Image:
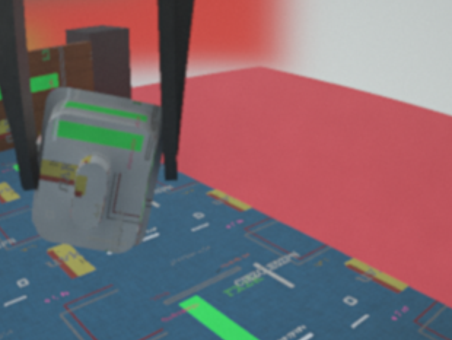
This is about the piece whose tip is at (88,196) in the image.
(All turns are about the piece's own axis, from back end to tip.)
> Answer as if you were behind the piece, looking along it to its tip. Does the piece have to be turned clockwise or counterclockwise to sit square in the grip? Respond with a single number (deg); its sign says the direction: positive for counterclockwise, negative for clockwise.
-15
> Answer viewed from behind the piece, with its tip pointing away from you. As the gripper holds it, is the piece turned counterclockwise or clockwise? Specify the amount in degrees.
counterclockwise, 15 degrees
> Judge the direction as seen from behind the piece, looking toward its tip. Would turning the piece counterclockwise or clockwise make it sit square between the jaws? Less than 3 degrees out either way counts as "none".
clockwise
